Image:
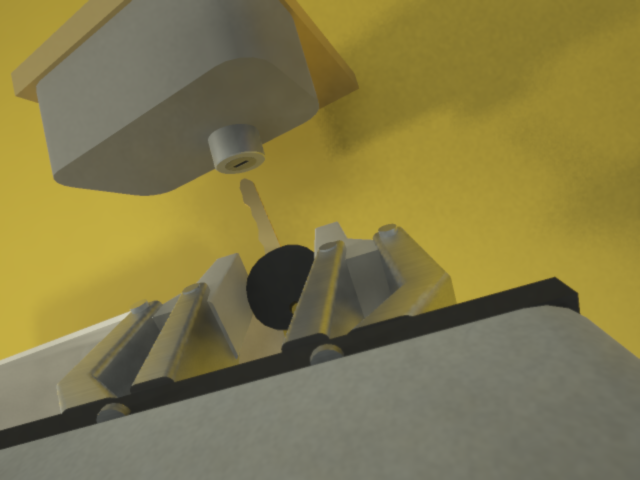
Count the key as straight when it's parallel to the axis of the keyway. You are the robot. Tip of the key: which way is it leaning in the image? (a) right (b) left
b

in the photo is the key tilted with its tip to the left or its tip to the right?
left

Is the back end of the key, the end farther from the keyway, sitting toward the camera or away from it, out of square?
Toward the camera

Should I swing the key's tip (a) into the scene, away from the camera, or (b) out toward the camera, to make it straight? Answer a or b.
b

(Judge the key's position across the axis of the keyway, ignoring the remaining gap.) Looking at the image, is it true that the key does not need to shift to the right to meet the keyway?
No
